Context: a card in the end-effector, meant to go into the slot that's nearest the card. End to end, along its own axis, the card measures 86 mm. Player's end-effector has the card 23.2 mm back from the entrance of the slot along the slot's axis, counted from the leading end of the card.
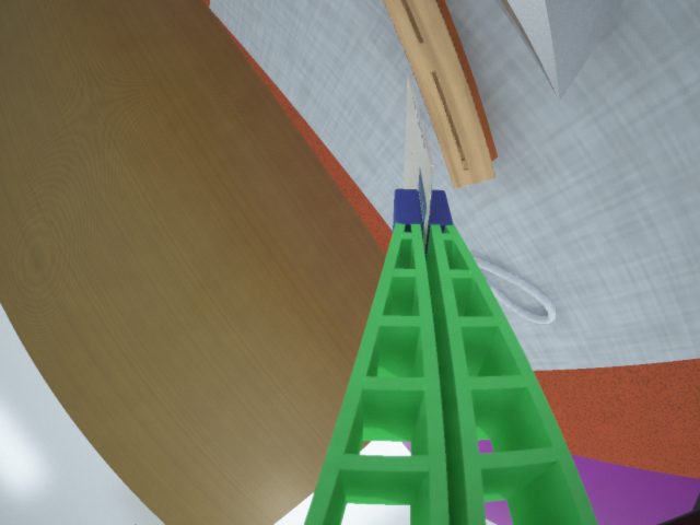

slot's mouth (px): [450, 121]
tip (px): [406, 132]
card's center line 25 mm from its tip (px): [410, 155]
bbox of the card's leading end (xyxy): [403, 79, 409, 179]
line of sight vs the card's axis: 23°
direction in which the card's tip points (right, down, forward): [0.07, -0.67, 0.74]
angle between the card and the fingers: 0°
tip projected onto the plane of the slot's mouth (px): [409, 122]
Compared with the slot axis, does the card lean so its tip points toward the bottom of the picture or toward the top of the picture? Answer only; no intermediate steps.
up
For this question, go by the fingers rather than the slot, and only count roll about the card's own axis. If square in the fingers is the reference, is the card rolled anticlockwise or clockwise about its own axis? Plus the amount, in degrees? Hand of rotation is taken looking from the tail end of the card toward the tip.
0°
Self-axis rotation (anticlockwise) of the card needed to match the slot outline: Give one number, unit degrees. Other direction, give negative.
22
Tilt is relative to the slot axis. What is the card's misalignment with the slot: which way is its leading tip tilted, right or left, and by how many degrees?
Left, 8 degrees
